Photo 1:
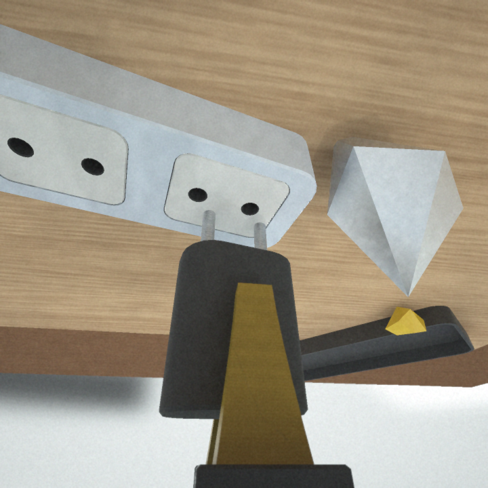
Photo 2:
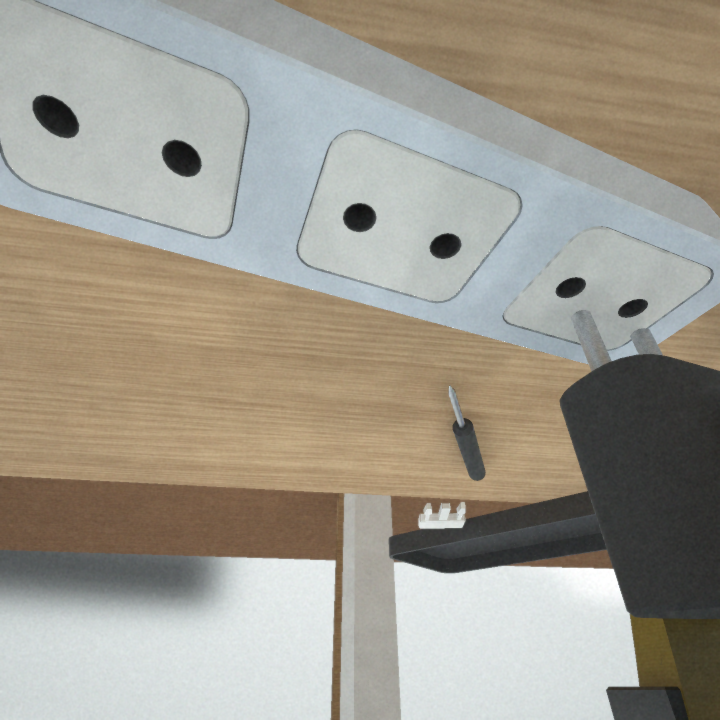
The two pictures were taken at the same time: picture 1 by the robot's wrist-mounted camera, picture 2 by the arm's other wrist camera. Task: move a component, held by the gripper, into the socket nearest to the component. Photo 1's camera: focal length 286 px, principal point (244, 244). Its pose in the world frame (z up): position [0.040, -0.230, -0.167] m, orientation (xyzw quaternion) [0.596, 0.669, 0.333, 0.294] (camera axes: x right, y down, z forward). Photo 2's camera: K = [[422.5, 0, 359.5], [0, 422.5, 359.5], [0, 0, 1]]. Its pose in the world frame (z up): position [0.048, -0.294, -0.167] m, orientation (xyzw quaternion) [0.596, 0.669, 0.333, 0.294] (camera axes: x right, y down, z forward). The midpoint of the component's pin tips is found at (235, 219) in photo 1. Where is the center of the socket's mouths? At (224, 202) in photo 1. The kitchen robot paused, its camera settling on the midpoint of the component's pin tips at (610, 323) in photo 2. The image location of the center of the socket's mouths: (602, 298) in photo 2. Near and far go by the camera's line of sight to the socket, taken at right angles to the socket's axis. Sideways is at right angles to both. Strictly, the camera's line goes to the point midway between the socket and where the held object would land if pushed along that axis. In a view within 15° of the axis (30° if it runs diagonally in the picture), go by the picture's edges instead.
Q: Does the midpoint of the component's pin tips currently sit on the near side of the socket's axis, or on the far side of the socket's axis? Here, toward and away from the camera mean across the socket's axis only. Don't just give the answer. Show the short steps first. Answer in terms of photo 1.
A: Photo 1: leading end at (235, 219), socket at (224, 202)
Photo 2: leading end at (610, 323), socket at (602, 298)
Let g be the gap along the axis, d the offset away from photo 1's camera, and s the offset to the right in photo 1
s ≈ 3.9 mm
In photo 1 it looks 5.8 mm out along the axis: 0.7 g + 0.71 d - 0.02 s = 5.8
In photo 2 it looks -0.8 mm across the axis (right is positive): -0.68 d + 0.73 s = -0.8
Solving: g = 3.0 mm, d = 5.4 mm
=> far side
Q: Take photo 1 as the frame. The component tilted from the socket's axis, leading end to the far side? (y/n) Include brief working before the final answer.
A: Leading end at (235, 219)
30 mm back along its center line: (234, 296)
If it were straight, that would be at (233, 295)
The difference has a component of 1.7 px to the far side
At about 1.56 px/mm, that's 1.7 / 1.56 = 1.1 mm
Its back end leans asin(1.1 / 30) = 2° that way, so its leading end points to the near side
=> no
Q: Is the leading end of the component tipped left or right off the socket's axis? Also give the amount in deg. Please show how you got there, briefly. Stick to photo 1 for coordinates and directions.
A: Leading end at (235, 219)
30 mm back along its center line: (234, 296)
If it were straight, that would be at (233, 295)
The difference has a component of 1.3 px right
At about 3.38 px/mm, that's 1.3 / 3.38 = 0.4 mm
Its back end leans asin(0.4 / 30) = 1° that way, so its leading end points left
=> left, 1°
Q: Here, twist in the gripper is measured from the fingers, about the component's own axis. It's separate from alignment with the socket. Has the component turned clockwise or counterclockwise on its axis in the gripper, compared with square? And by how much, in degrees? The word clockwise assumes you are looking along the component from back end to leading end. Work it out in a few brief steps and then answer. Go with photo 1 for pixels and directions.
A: Across its leading end, its midline runs from (203, 211) to (264, 226)
Square in the fingers, that would run from (202, 216) to (266, 222)
So it's rolled about 13° clockwise
=> clockwise, 13°
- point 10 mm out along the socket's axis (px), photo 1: (223, 224)
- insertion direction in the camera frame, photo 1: [0.00, -0.80, 0.61]
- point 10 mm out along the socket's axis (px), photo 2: (618, 330)
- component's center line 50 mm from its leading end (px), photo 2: (712, 544)
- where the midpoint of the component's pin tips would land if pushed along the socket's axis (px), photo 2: (606, 315)
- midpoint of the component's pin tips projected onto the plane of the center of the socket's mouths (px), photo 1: (235, 213)
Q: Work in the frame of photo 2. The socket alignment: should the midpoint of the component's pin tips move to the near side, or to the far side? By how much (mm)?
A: near side, 6.7 mm
